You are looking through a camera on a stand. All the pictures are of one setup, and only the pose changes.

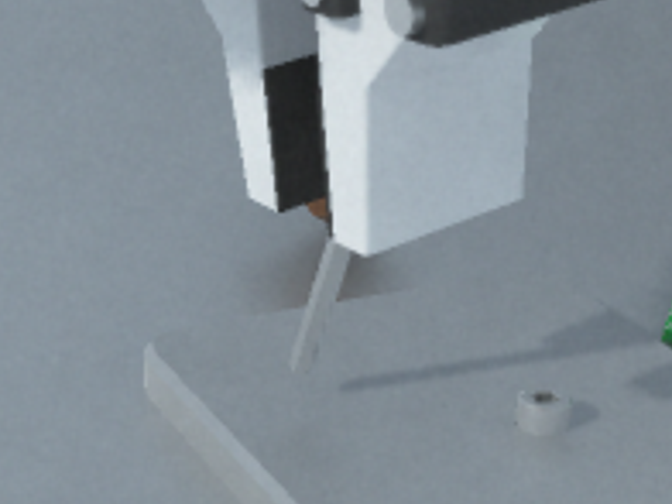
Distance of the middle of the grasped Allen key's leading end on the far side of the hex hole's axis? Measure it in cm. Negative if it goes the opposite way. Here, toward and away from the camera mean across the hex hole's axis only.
0.18
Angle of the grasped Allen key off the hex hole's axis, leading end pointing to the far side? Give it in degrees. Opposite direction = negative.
23
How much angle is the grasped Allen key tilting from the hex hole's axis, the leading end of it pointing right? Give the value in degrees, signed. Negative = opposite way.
-13
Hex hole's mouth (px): (545, 396)
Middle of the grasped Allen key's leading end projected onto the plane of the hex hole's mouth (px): (300, 376)
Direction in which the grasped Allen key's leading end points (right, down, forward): [-0.23, 0.53, 0.81]

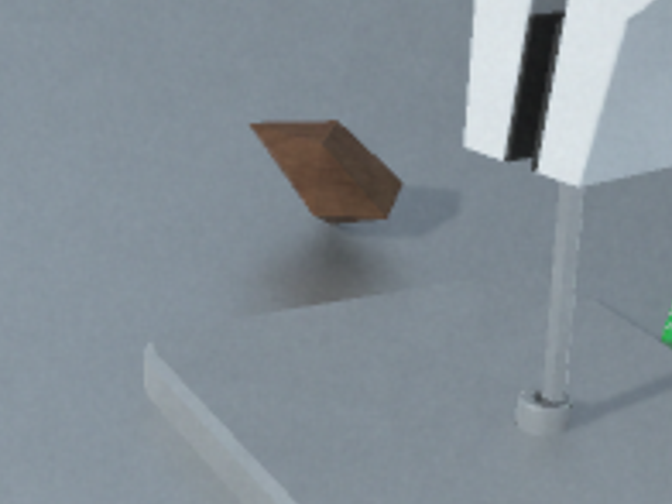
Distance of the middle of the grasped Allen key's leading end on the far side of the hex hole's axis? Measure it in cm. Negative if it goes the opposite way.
-0.15
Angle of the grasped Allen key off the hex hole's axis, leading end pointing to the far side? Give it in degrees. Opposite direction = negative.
1
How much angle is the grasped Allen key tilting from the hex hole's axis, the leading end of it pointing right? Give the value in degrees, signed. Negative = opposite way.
2
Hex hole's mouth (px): (545, 396)
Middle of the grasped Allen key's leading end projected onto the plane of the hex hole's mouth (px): (553, 402)
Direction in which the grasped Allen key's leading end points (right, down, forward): [0.00, 0.83, 0.56]

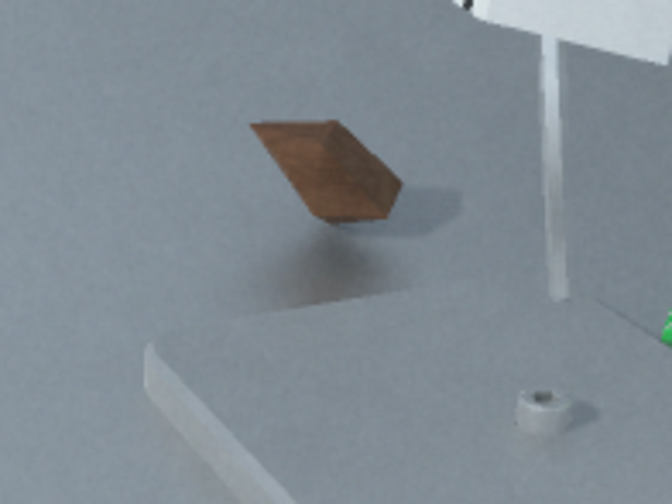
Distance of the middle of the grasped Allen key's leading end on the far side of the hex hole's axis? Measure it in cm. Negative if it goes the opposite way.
-0.27
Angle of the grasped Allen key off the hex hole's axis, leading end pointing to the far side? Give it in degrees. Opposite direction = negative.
-2
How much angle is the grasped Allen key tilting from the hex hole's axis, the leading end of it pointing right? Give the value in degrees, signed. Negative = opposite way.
9
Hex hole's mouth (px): (545, 396)
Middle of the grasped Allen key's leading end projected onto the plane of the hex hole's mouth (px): (549, 405)
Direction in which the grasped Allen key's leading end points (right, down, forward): [0.11, 0.86, 0.49]

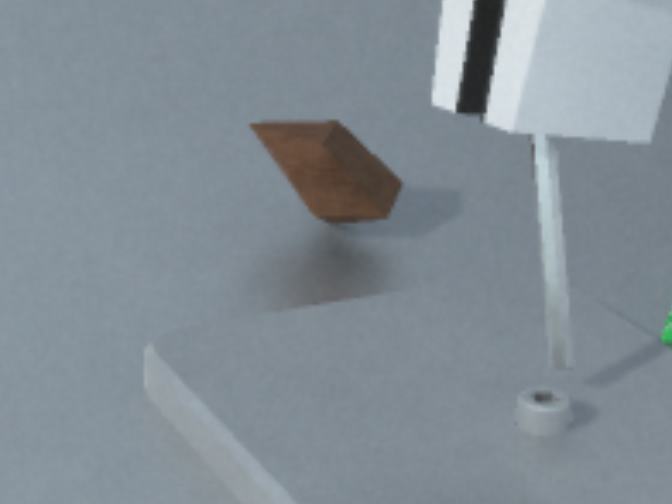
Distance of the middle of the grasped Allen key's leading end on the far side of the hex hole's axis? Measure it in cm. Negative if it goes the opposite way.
0.90
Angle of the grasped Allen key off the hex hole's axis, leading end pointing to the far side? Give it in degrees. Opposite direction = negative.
-11
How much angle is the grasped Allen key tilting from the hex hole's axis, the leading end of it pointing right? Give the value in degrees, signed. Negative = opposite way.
11
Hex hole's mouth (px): (545, 396)
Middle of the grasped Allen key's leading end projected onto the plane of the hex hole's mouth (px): (562, 371)
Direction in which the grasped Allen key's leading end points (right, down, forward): [0.13, 0.93, 0.34]

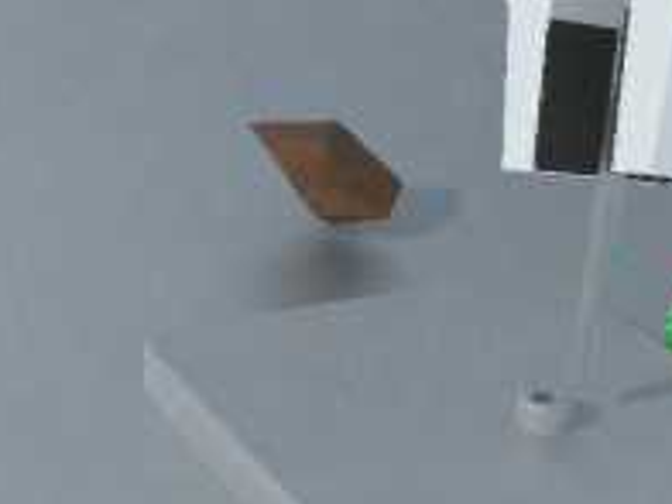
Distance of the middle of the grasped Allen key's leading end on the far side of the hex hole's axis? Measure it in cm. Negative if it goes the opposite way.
0.34
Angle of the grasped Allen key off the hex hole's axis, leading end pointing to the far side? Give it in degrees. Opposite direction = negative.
20
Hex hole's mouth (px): (545, 396)
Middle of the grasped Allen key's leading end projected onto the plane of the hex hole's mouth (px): (579, 389)
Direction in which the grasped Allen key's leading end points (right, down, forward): [0.01, 0.60, 0.80]

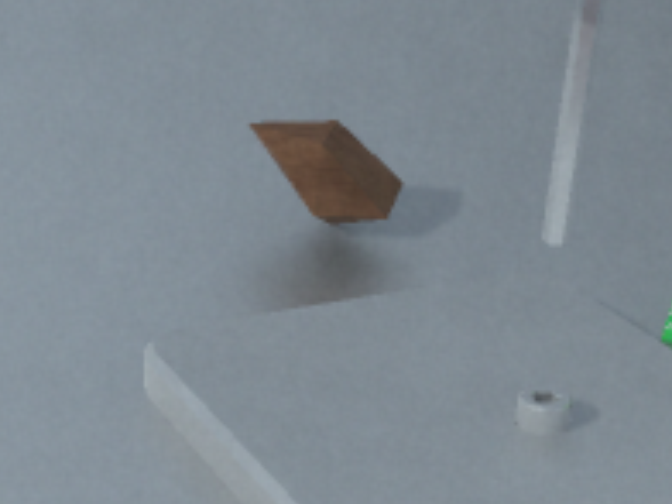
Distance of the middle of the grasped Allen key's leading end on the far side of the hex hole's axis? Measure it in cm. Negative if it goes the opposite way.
-0.23
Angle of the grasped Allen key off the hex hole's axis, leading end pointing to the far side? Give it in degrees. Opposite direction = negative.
-2
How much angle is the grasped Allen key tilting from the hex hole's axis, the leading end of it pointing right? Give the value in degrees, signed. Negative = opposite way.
-2
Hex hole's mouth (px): (545, 396)
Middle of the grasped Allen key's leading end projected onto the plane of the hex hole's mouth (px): (536, 403)
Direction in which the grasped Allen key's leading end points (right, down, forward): [-0.08, 0.85, 0.53]

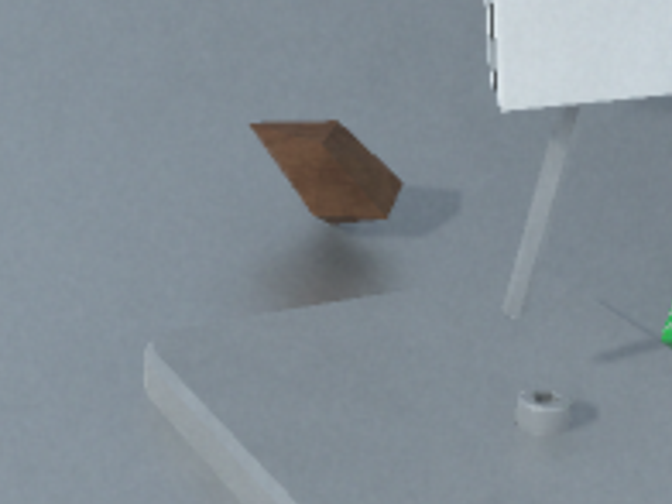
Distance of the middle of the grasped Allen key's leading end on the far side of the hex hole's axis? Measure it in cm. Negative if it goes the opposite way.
0.83
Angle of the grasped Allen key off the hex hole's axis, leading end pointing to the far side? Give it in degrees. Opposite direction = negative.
4
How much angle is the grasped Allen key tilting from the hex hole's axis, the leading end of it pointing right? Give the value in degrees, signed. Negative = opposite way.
-10
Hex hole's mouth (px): (545, 396)
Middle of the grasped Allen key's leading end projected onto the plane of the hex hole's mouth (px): (507, 368)
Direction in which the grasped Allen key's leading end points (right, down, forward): [-0.19, 0.77, 0.61]

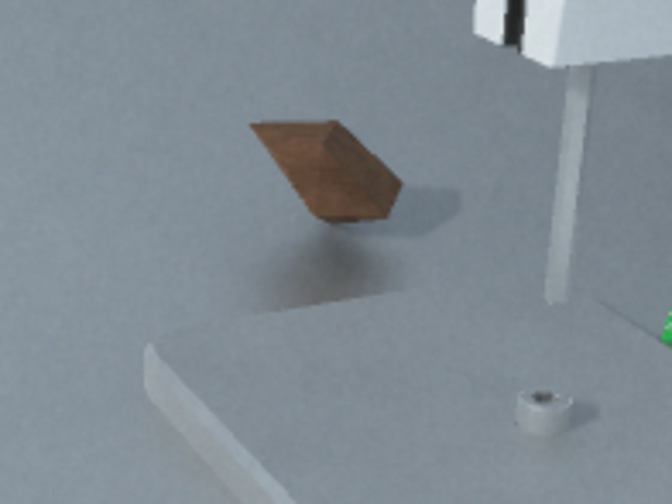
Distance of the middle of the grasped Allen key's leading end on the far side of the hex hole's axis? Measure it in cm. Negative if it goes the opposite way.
0.00
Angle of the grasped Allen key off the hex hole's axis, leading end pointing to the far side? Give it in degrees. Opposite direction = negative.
0
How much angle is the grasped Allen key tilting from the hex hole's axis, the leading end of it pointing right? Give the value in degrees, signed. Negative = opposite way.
0
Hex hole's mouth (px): (545, 396)
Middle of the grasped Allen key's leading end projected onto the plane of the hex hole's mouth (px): (545, 396)
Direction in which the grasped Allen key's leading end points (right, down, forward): [-0.03, 0.84, 0.54]
